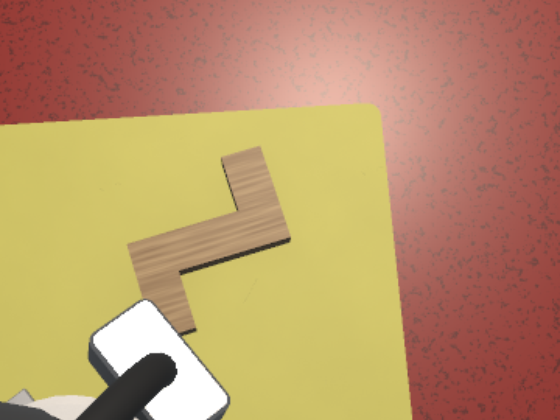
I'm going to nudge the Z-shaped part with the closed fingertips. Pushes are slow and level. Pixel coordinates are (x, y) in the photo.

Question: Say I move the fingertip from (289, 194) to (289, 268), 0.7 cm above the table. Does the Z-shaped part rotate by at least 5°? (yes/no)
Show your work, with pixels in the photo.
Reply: In the photo, it goes mostly down.
The center of mass is at (209, 243).
The push's line passes right of the center of mass.
Pushing down, right of the center of mass, turns it clockwise.
Answer: yes
